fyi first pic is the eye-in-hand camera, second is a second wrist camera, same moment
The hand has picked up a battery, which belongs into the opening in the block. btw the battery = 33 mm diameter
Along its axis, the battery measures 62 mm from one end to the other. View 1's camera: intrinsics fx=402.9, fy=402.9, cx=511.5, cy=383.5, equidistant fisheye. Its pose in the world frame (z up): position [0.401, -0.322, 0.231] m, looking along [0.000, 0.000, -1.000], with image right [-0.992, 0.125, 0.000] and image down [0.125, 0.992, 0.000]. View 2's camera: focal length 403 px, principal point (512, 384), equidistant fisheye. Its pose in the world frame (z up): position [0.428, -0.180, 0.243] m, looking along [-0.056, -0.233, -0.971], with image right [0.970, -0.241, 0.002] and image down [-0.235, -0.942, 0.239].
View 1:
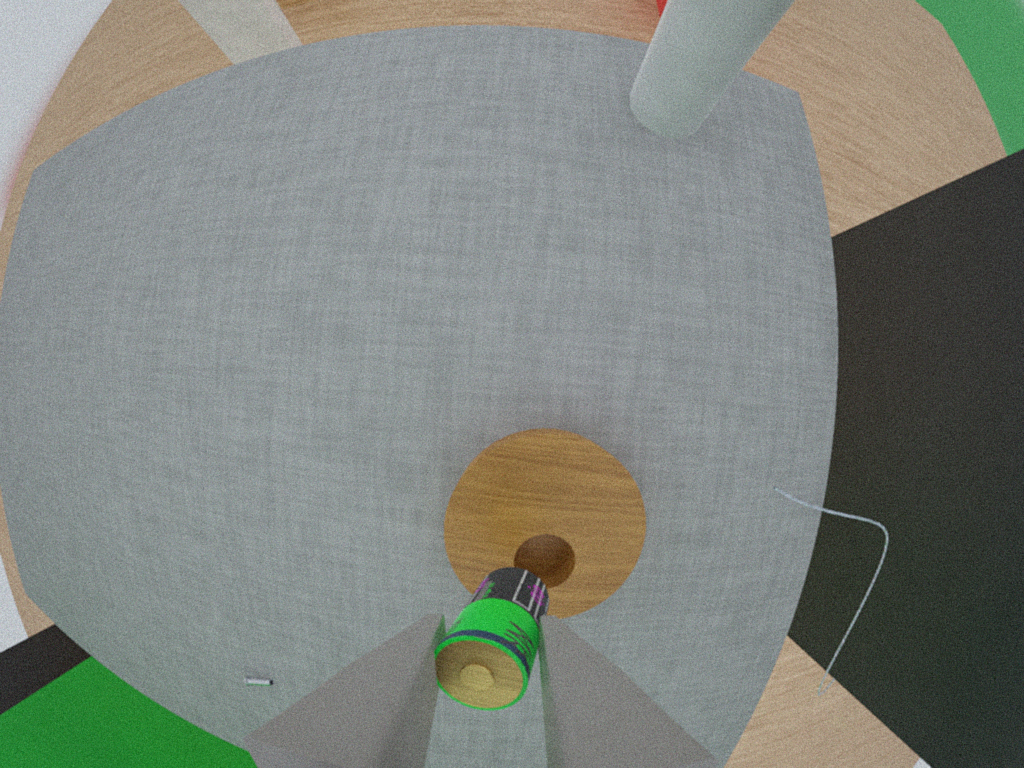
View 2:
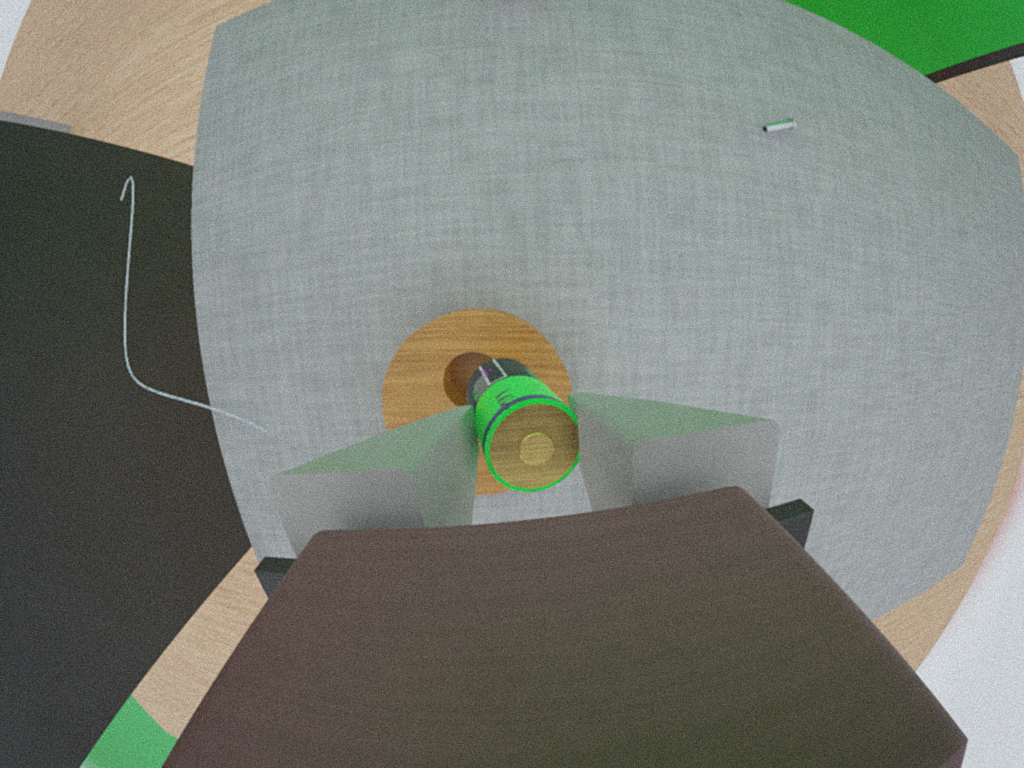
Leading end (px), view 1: (513, 598)
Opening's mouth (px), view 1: (544, 562)
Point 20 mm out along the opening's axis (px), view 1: (547, 578)
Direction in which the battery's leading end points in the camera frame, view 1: [0.19, 0.06, 0.98]
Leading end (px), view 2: (502, 392)
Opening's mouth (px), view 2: (473, 381)
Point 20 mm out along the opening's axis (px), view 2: (469, 391)
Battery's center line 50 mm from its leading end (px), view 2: (527, 434)
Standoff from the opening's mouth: 37 mm
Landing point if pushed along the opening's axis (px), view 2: (503, 375)
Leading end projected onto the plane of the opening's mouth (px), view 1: (513, 565)
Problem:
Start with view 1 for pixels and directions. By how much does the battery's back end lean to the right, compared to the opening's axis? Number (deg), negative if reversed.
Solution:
-11
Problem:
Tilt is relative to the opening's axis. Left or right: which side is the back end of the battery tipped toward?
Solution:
Left
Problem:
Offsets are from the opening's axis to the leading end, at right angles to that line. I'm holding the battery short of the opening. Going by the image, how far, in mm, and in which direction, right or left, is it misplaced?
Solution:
17 mm, left
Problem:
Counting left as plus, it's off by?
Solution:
17 mm
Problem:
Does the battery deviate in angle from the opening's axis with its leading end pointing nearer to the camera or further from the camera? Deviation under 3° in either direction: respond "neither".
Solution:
Further
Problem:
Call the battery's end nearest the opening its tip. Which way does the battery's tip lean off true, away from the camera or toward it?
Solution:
Away
